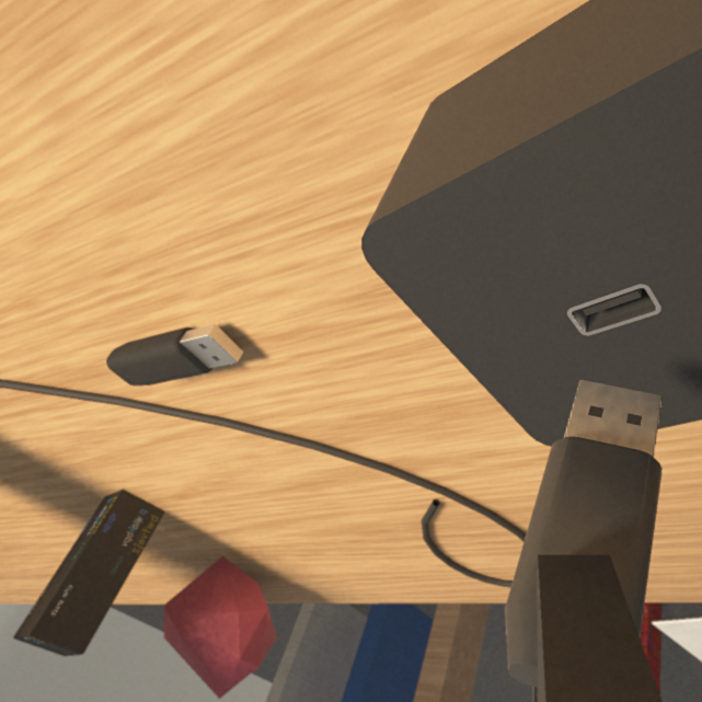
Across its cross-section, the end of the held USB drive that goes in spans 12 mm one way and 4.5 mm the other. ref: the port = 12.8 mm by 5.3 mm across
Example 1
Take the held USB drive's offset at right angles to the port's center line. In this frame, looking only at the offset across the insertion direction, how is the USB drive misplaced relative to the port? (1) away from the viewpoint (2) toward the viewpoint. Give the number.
1
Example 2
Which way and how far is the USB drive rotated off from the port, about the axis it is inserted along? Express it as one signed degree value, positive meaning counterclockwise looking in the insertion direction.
-33.1°
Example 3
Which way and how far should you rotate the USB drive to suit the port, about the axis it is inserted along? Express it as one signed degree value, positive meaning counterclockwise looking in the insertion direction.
+33.1°
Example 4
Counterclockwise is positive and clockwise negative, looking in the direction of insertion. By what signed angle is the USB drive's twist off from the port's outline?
-33.1°
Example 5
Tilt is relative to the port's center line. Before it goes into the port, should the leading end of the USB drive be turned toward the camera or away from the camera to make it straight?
toward
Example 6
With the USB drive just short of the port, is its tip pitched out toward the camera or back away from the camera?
Back away from the camera
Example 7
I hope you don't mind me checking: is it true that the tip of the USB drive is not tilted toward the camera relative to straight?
Yes
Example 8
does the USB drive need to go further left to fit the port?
yes
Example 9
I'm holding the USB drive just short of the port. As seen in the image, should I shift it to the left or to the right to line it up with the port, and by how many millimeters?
To the left, 2 mm
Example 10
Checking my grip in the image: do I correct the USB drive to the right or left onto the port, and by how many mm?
Left, 2 mm
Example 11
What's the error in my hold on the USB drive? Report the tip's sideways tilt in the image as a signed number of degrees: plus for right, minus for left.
5.1°
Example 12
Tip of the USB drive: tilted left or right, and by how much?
Right by 5.1°
